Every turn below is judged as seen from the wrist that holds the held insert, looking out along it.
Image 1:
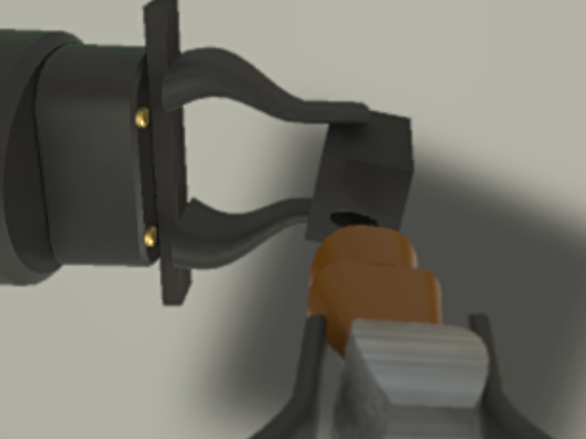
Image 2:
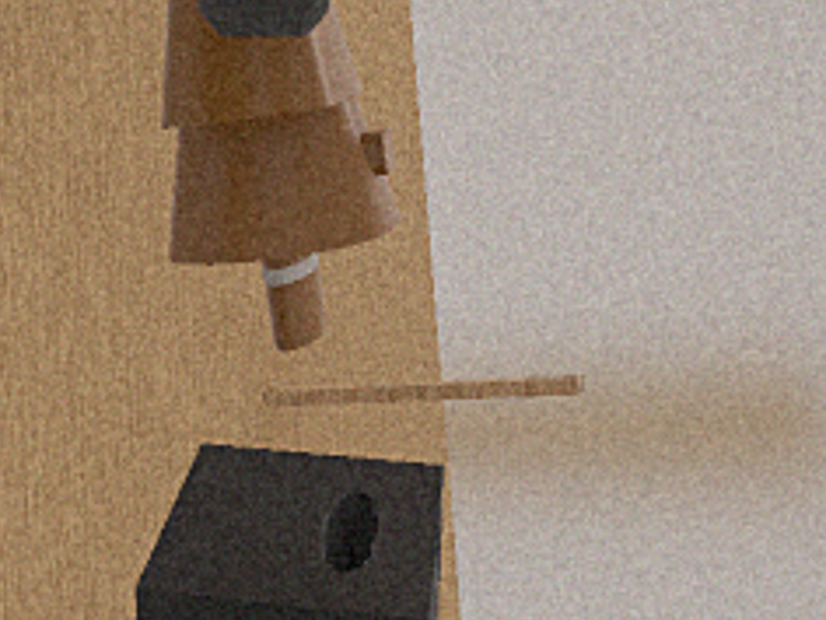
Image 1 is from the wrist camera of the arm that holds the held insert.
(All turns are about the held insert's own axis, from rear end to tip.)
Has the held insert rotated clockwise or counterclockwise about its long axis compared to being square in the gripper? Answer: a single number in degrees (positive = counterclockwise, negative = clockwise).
-13
